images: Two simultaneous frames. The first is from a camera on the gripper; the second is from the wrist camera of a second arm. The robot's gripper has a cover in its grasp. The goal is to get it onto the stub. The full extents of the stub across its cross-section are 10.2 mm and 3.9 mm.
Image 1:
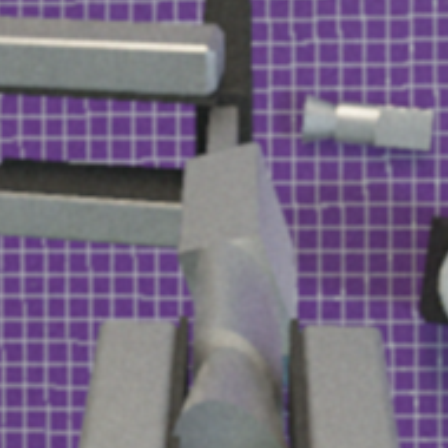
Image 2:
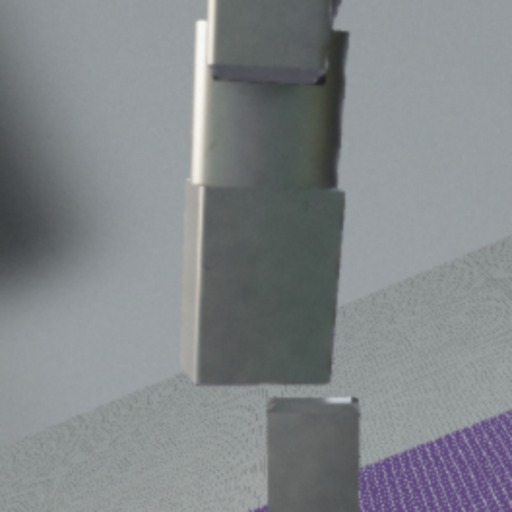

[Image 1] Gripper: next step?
Tilt the cover's rear end 4.1° toward the camera, pivoting on its leading end. Roll it 17.1° clockwise, as seen from its rear end. Shift the cover 2.3 mm left and 6.6 mm away from the camera. Then guide it straight on.
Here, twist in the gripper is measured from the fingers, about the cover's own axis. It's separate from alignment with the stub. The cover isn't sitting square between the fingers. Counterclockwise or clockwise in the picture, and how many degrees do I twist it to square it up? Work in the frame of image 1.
Clockwise, 17.1°
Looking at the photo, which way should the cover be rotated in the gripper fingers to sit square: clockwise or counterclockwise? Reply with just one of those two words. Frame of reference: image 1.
clockwise
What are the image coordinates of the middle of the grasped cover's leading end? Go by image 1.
x=239, y=204
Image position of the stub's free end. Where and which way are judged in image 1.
x=219, y=244
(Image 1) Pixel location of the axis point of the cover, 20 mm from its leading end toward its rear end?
x=239, y=299
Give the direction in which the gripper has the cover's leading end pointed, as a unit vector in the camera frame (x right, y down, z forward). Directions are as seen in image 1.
[0.09, -0.45, 0.89]
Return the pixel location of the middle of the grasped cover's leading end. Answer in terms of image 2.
x=254, y=375
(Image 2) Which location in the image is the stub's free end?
x=313, y=400
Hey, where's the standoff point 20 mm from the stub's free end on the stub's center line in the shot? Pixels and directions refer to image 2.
x=313, y=213
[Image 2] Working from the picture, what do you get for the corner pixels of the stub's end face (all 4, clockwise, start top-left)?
x=268, y=395, x=357, y=395, x=359, y=404, x=267, y=404
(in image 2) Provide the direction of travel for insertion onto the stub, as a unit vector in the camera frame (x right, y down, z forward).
[0.02, 0.94, 0.34]
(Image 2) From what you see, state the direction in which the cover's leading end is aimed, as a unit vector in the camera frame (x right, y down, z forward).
[-0.05, 0.94, 0.34]
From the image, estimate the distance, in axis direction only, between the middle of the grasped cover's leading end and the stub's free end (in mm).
2.2
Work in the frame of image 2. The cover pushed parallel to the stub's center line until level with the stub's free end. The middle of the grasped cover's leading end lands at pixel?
x=254, y=394
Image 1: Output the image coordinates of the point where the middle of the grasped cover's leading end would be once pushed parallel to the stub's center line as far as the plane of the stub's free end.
x=239, y=196
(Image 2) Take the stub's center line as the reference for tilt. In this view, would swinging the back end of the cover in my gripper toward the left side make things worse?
No
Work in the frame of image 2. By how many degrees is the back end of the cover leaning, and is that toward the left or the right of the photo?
4.1°, toward the right.
